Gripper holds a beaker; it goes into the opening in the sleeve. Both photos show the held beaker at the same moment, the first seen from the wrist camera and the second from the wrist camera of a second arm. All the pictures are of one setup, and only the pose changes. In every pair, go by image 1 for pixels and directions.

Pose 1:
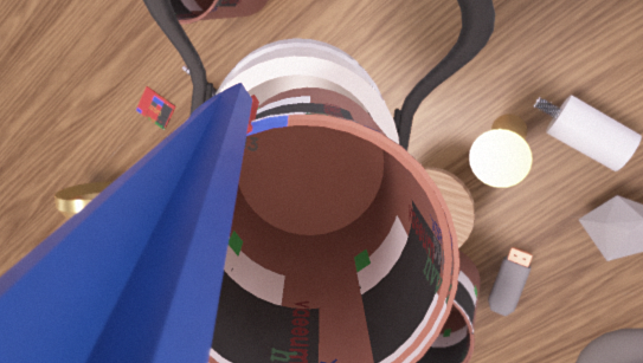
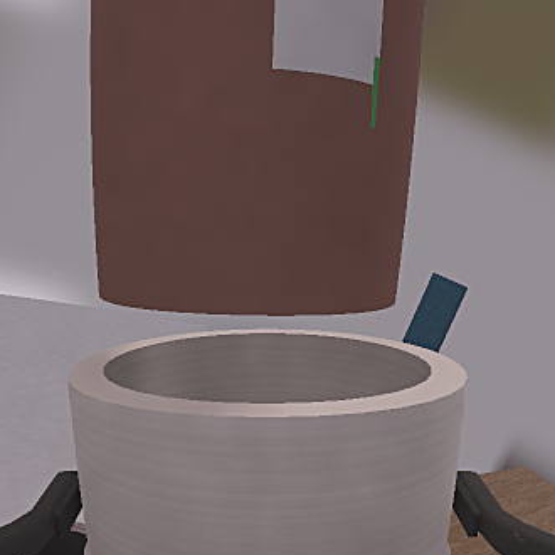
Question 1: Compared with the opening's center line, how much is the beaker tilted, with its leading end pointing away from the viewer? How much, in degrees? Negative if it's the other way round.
3
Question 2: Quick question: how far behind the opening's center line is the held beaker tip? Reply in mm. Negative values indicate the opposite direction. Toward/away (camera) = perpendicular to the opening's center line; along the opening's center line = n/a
-2
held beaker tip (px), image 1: (309, 163)
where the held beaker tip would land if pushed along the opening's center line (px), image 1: (308, 153)
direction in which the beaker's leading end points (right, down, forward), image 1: [0.02, -0.18, 0.98]

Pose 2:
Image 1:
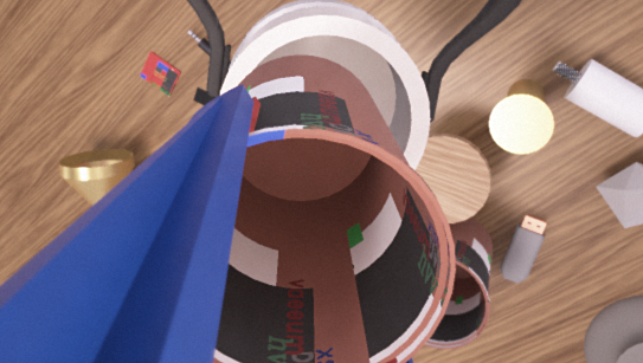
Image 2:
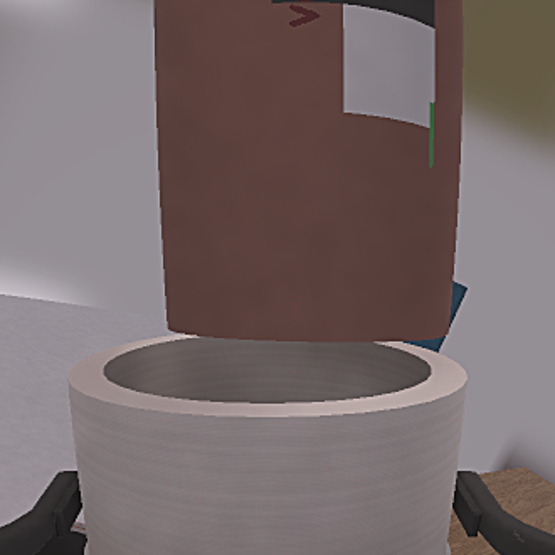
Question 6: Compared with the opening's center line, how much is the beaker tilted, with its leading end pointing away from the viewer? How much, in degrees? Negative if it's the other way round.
-3
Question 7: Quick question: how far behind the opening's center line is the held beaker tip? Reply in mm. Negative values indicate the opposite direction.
0
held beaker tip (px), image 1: (300, 131)
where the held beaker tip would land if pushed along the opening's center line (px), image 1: (300, 126)
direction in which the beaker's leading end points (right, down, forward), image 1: [-0.01, -0.33, 0.95]

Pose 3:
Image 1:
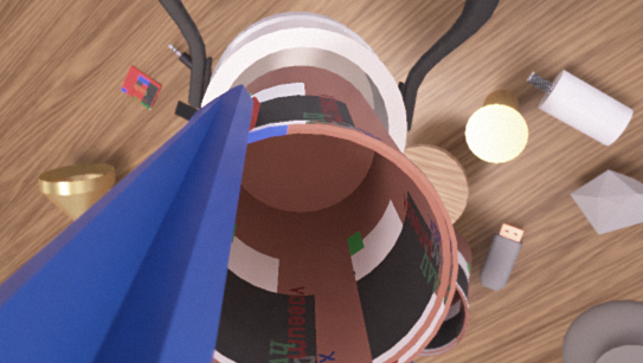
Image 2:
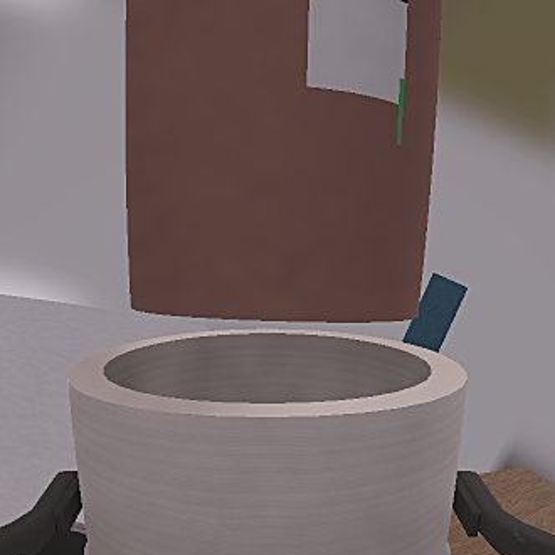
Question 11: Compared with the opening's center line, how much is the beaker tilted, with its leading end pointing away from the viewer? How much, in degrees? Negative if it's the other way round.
-1
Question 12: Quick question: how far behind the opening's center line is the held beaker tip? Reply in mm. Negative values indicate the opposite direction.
0
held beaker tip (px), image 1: (300, 142)
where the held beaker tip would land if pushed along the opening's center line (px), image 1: (299, 134)
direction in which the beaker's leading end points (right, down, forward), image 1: [-0.01, -0.28, 0.96]

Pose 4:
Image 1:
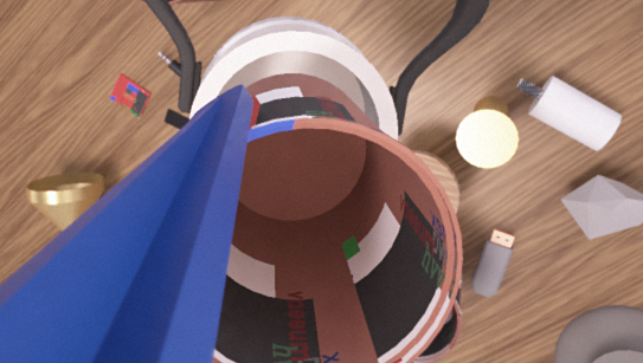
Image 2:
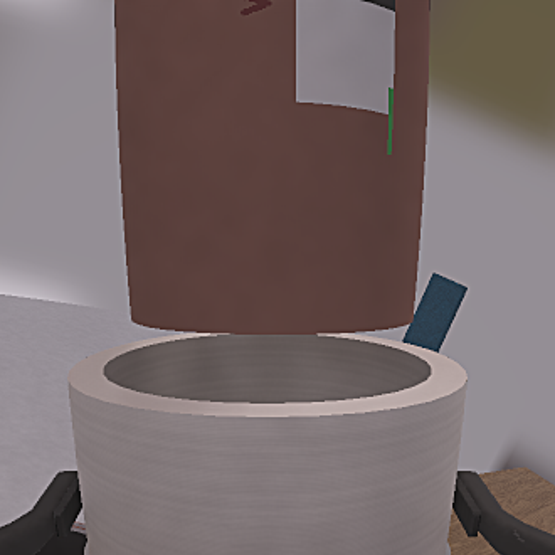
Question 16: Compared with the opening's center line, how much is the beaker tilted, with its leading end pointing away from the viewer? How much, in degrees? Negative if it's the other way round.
0
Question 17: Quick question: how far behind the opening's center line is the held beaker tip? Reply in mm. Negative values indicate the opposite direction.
2
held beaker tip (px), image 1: (291, 149)
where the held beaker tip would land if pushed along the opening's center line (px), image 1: (290, 143)
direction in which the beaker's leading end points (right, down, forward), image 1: [-0.06, -0.24, 0.97]

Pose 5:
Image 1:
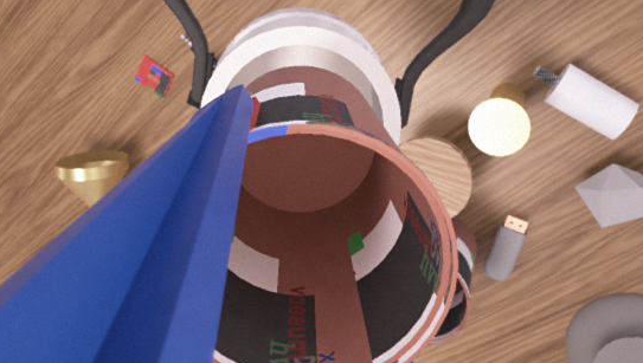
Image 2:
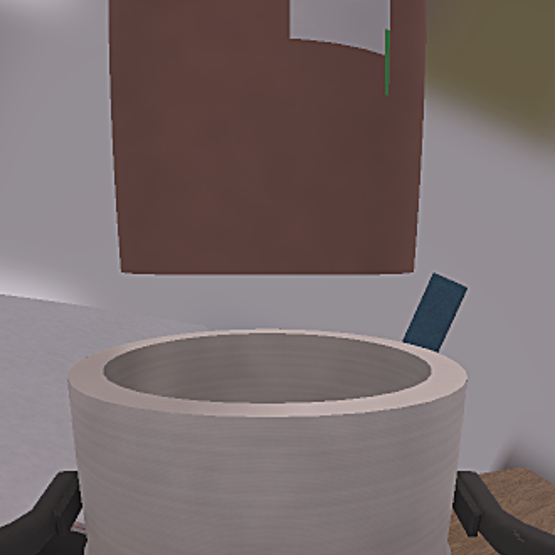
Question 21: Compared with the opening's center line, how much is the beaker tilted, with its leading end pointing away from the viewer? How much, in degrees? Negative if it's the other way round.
0
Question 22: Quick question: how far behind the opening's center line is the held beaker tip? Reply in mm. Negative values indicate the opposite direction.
0
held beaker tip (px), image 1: (300, 142)
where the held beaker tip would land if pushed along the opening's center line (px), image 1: (300, 127)
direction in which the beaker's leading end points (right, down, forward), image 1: [-0.01, -0.28, 0.96]

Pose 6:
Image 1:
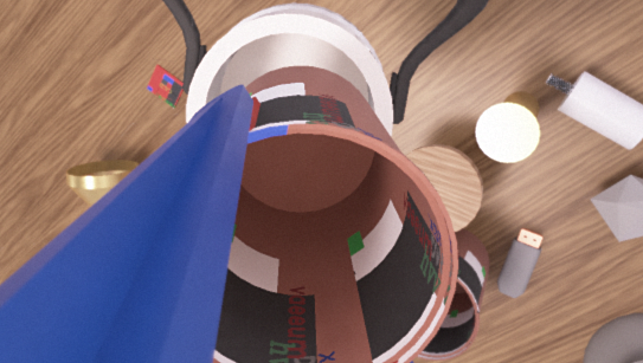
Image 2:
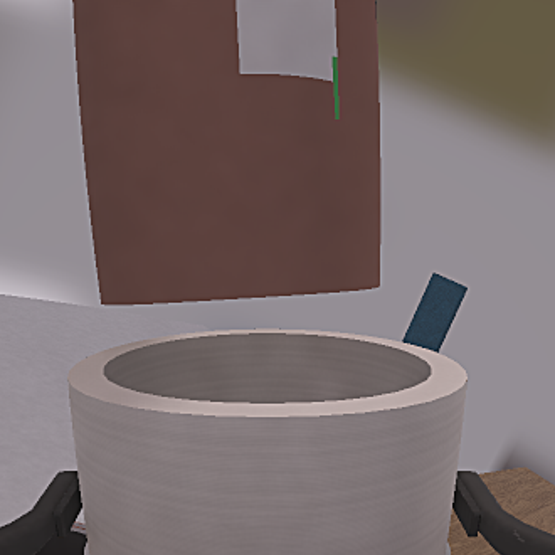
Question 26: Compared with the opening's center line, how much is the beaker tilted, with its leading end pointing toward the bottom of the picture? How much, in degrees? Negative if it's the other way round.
-2
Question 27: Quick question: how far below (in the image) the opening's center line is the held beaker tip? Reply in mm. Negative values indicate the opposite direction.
5
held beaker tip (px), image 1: (300, 142)
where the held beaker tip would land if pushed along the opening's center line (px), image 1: (302, 133)
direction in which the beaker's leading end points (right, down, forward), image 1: [-0.01, -0.28, 0.96]
